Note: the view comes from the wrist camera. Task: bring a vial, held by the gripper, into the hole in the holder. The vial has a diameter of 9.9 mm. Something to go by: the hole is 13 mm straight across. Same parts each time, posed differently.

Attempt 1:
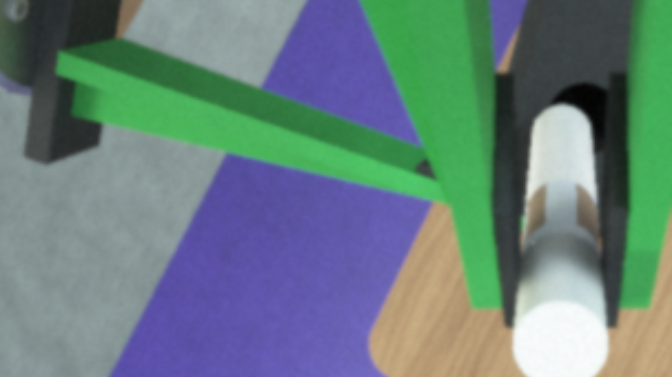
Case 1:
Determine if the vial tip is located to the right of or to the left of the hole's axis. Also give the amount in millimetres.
3.9 mm left
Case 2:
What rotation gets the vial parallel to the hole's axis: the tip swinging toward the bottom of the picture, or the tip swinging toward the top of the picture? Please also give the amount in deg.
0°
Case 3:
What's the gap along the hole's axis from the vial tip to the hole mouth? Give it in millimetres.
Hard to tell from nearly end-on: roughly 0 to 13 mm. A side view would help.

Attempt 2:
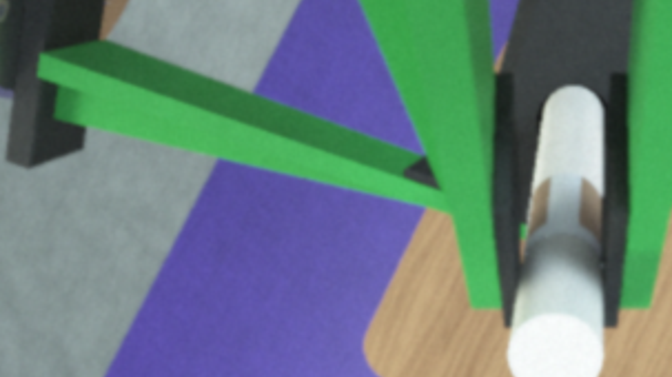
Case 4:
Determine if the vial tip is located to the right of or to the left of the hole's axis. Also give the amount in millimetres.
0.2 mm left
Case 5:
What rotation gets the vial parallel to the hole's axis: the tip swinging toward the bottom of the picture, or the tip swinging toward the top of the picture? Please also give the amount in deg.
3° down
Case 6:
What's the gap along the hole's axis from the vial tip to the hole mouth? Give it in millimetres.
Hard to tell from nearly end-on: roughly 0 to 8 mm. A side view would help.

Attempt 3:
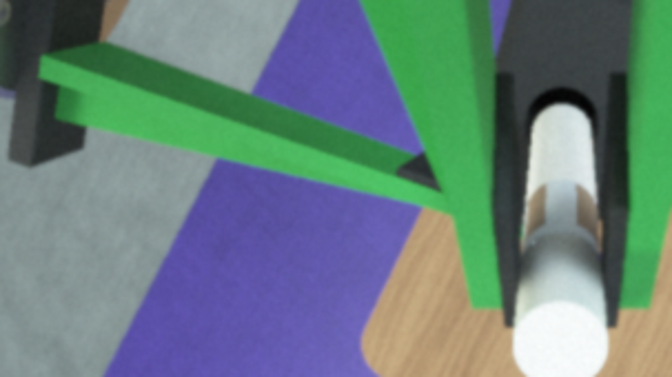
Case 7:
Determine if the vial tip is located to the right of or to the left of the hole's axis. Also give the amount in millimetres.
0.0 mm
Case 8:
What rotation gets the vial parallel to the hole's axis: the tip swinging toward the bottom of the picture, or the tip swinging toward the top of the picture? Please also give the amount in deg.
0°
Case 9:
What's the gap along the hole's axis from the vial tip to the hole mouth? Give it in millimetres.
Hard to tell from nearly end-on: roughly 0 to 14 mm. A side view would help.

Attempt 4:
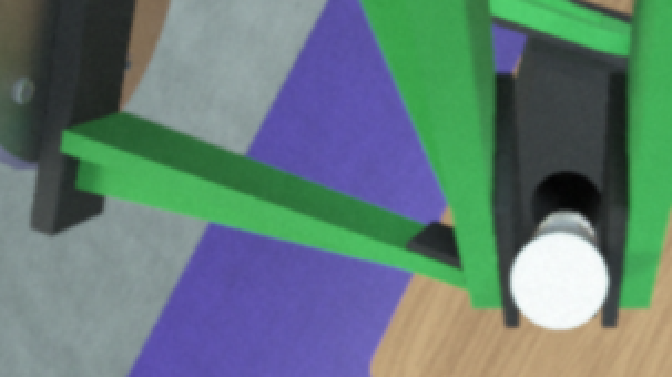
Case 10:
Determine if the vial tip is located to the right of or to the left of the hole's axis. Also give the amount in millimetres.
0.1 mm left
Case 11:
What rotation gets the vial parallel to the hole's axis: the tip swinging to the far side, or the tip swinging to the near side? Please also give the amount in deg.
17° to the near side
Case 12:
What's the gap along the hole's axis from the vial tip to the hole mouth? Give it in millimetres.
9.8 mm

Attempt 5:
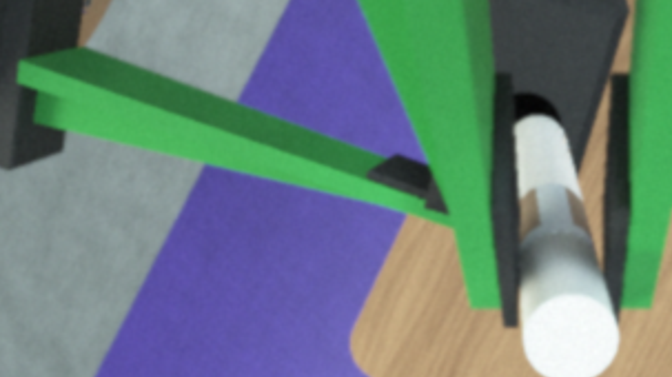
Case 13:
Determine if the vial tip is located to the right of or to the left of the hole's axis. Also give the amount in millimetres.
2.3 mm right
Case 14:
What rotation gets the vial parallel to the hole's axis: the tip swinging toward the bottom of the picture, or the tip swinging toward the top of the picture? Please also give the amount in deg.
2° up
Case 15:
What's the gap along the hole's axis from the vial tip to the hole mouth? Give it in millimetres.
Hard to tell from nearly end-on: roughly 0 to 19 mm. A side view would help.

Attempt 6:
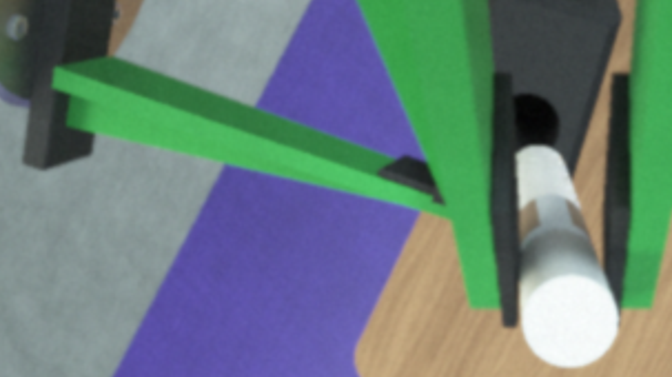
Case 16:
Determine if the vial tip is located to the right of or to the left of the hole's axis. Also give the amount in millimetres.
2.7 mm right
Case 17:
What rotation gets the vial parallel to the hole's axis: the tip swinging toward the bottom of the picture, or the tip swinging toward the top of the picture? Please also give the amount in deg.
5° up
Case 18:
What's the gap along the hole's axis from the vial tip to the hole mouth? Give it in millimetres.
Hard to tell from nearly end-on: roughly 12 to 37 mm. A side view would help.

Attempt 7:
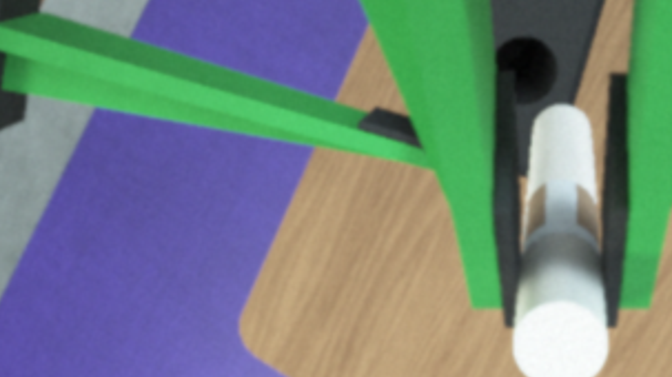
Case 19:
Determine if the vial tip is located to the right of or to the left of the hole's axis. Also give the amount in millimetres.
3.1 mm right
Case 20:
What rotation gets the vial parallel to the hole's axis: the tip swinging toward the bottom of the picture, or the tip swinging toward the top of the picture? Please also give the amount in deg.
0°
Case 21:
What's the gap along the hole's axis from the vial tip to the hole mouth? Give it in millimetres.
Hard to tell from nearly end-on: roughly 11 to 36 mm. A side view would help.
